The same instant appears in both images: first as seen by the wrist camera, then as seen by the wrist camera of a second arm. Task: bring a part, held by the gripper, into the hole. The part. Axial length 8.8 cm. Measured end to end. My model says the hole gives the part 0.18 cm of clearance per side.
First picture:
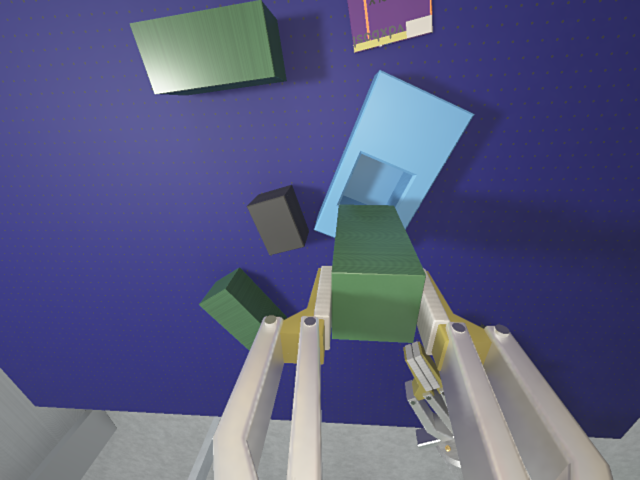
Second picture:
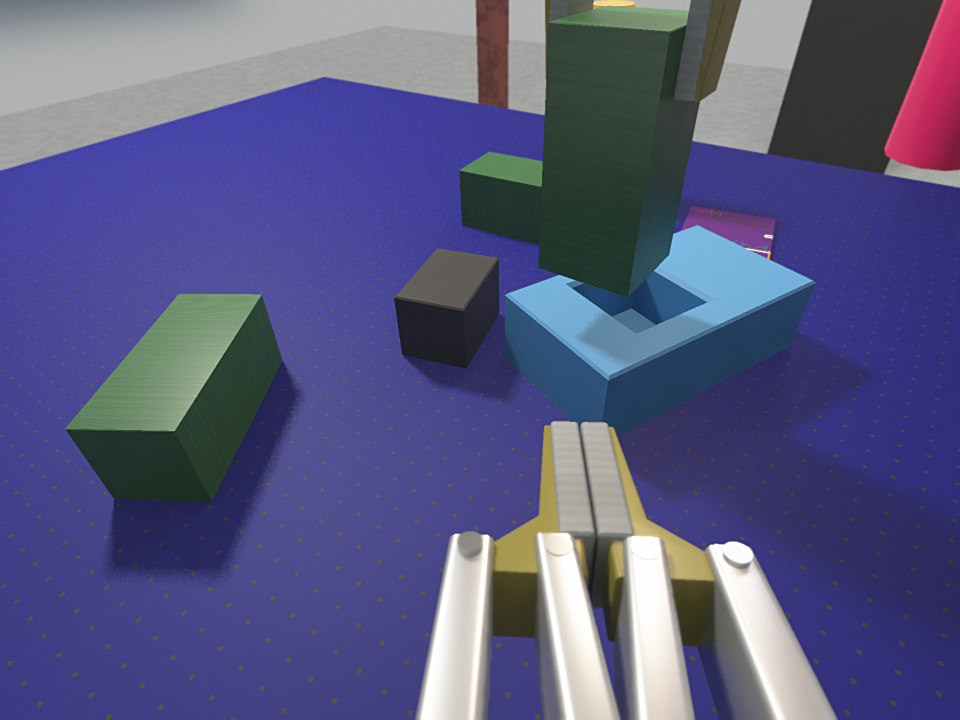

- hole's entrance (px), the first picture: [375, 191]
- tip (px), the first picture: [364, 229]
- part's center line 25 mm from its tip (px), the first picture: [366, 245]
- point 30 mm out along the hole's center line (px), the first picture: [379, 203]
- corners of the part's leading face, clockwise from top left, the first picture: [338, 204], [393, 205], [388, 253], [338, 251]
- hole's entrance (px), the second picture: [638, 291]
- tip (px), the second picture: [604, 262]
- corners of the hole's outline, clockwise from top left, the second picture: [571, 284], [640, 259], [708, 298], [636, 330]
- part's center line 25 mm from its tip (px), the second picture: [611, 205]
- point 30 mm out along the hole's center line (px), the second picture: [648, 231]
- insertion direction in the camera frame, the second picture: [0.03, 0.77, 0.63]
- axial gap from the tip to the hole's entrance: 23.6 mm
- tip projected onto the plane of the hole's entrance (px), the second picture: [598, 309]
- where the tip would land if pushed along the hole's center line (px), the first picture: [362, 217]

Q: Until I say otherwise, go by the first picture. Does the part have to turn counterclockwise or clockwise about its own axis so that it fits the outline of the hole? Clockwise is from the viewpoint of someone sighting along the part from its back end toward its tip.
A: clockwise

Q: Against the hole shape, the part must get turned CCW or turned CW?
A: CW

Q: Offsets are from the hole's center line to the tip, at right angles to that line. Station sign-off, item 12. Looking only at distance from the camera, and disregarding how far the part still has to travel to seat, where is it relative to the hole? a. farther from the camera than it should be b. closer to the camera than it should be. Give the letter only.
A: a

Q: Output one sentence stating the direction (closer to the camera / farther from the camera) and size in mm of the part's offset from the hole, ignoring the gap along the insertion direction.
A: The part is 20.3 mm farther from the camera.
